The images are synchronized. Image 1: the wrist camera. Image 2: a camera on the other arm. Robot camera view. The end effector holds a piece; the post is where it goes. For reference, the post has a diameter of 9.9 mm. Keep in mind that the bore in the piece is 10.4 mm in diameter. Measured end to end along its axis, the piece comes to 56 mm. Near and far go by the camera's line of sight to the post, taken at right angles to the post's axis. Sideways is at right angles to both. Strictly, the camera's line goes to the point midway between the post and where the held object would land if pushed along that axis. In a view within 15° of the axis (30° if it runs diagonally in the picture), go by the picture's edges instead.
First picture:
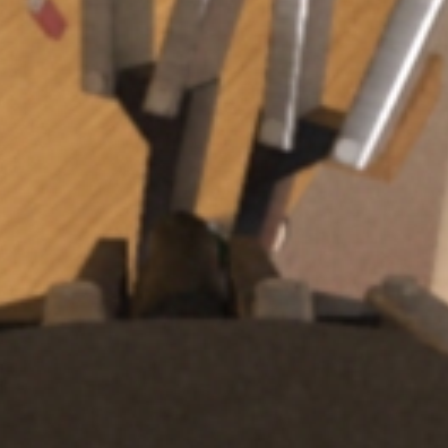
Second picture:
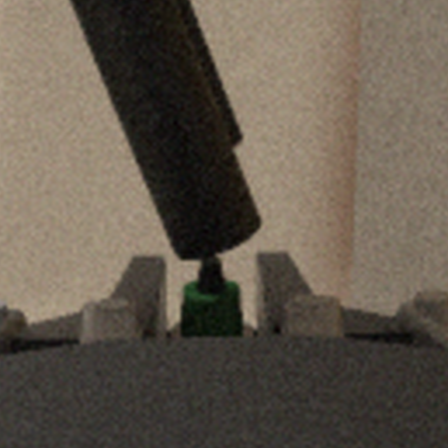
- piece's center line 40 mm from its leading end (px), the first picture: (183, 302)
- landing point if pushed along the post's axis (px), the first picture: (189, 240)

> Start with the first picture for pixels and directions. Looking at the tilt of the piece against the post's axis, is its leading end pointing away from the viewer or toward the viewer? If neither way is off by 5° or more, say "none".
away

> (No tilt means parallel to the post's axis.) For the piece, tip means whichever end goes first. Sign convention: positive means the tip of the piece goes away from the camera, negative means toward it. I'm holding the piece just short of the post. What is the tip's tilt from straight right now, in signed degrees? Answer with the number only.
14.7
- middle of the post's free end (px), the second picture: (210, 259)
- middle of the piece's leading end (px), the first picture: (181, 242)
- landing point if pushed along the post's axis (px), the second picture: (219, 269)

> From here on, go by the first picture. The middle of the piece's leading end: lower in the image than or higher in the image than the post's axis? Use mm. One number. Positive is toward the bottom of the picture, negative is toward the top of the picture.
-3.9

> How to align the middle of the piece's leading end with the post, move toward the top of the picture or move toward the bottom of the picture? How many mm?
down, 3.9 mm
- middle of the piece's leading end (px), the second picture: (218, 239)
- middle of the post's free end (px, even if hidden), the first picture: (190, 259)
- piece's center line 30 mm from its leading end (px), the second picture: (141, 47)
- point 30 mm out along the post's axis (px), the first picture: (138, 282)
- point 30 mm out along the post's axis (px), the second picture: (206, 62)

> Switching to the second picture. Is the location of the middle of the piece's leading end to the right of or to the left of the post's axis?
right
